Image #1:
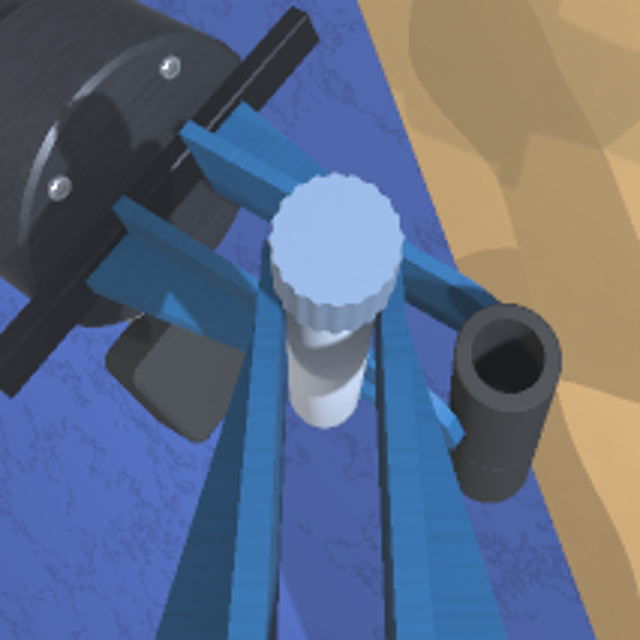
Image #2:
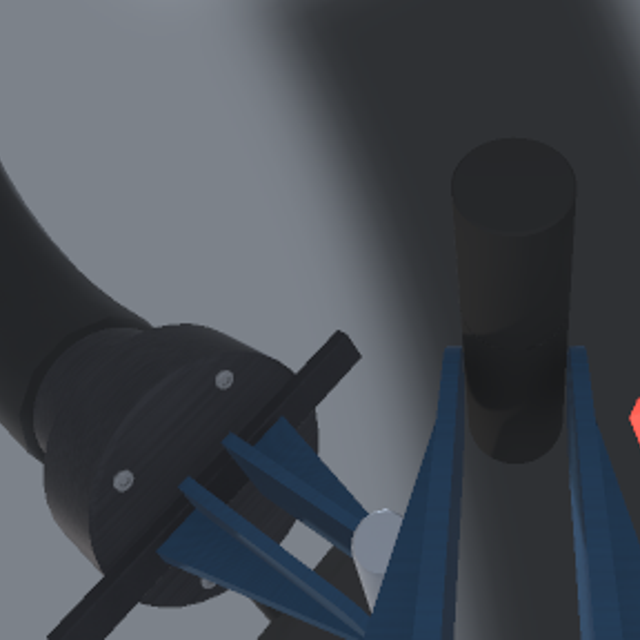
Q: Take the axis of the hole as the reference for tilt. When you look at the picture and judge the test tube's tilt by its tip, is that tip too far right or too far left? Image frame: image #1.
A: The tip is too far left.
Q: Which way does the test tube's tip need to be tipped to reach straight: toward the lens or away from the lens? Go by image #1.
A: Toward the lens, by 5°.
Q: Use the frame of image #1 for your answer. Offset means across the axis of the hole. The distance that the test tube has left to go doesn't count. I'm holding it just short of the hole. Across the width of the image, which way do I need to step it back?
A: To the right.
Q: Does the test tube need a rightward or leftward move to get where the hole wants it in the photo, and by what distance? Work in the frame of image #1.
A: Rightward, 29.1 mm
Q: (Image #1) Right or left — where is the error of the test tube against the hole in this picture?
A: Left
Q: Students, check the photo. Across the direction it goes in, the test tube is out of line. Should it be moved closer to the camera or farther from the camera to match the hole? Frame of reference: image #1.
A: Farther
